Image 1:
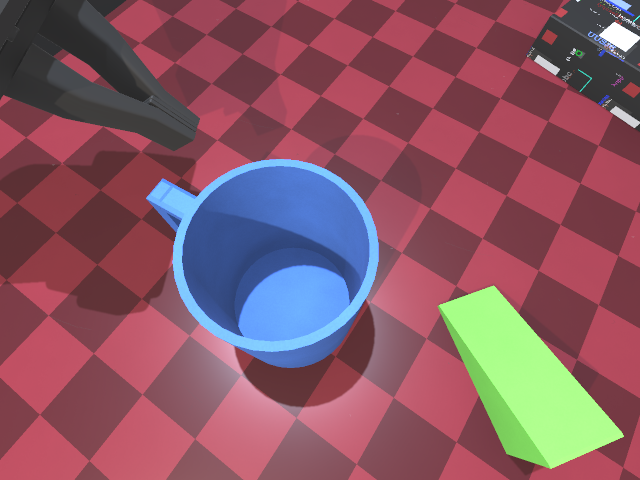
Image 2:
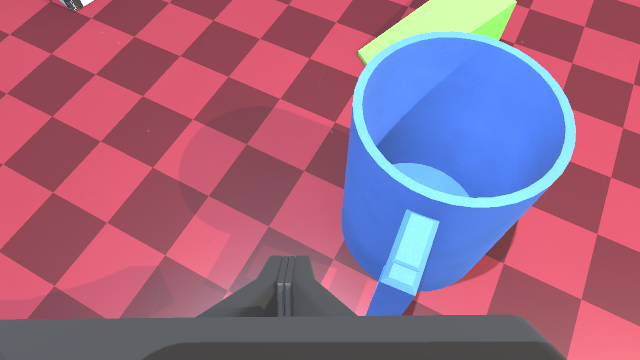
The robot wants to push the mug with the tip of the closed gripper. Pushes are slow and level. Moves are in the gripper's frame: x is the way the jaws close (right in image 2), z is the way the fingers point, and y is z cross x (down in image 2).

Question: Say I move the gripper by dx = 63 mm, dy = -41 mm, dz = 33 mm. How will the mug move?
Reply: It slides along with almost no turn.

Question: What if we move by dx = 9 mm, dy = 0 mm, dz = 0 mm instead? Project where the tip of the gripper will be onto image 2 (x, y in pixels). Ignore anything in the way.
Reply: [315, 281]

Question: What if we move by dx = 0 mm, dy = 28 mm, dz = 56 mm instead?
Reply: [298, 291]

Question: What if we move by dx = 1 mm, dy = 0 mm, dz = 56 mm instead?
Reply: [298, 234]

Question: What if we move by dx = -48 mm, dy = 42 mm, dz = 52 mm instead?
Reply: [195, 324]
